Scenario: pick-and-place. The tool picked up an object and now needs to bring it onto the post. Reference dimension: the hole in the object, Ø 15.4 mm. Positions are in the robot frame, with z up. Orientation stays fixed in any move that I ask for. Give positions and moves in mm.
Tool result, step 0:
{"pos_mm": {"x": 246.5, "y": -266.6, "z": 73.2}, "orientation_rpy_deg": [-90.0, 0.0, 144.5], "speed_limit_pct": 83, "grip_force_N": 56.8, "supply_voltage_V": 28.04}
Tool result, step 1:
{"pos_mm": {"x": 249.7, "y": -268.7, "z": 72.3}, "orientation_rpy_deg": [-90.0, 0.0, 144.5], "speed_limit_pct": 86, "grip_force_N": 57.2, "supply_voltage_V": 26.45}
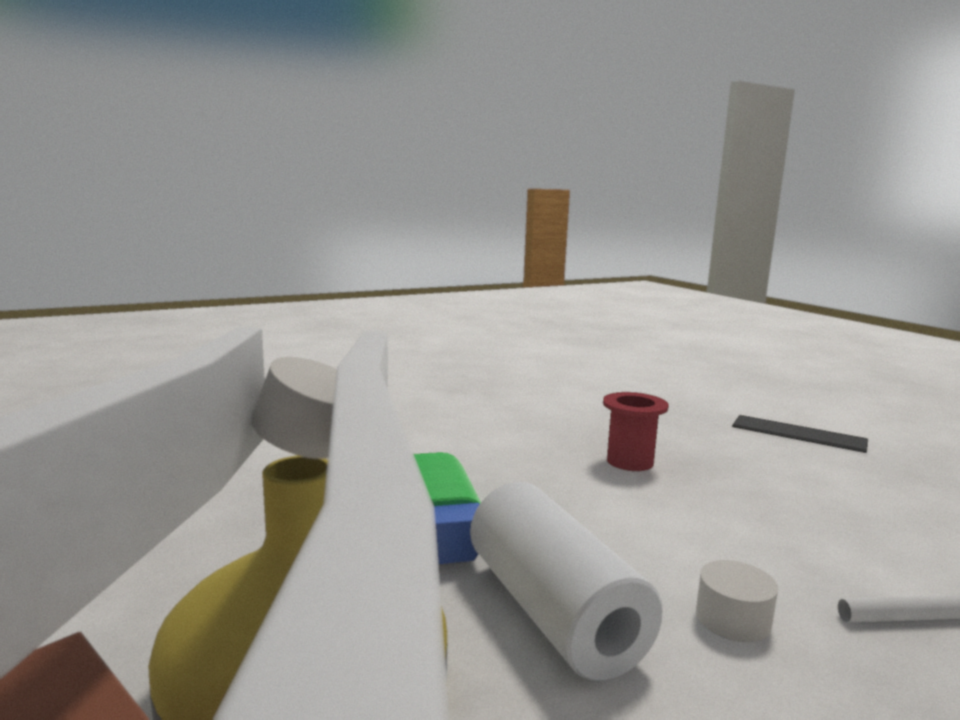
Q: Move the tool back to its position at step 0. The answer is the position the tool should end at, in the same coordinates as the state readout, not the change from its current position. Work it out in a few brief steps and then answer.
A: Now at {"x": 249.7, "y": -268.7, "z": 72.3}
Move by {"x": -3.2, "y": 2.1, "z": 0.9}
x: 249.7 - 3.2 = 246.5
y: -268.7 + 2.1 = -266.6
z: 72.3 + 0.9 = 73.2
=> {"x": 246.5, "y": -266.6, "z": 73.2}
